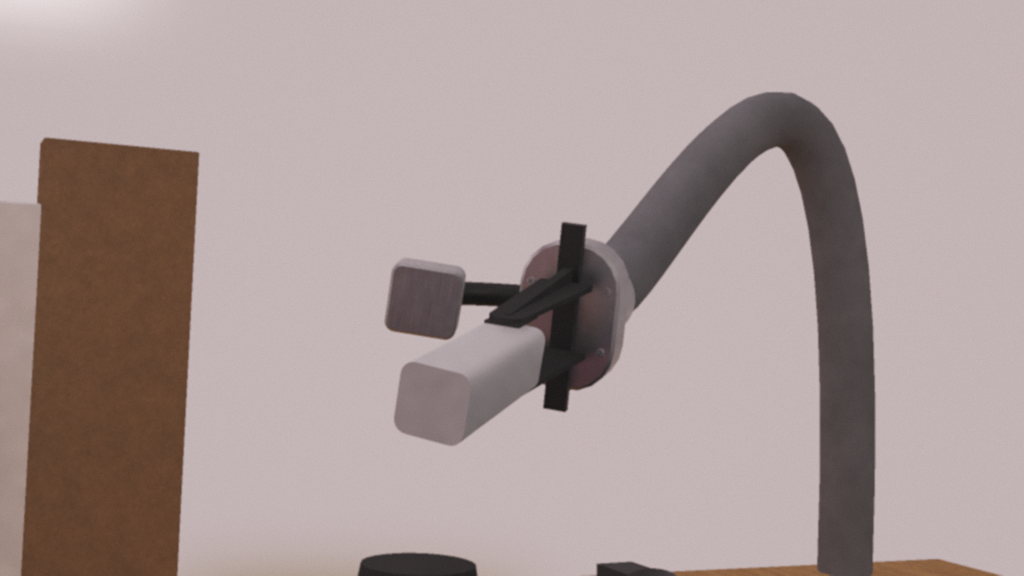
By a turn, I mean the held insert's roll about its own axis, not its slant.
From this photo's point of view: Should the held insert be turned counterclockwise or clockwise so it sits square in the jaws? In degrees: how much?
counterclockwise, 4 deg
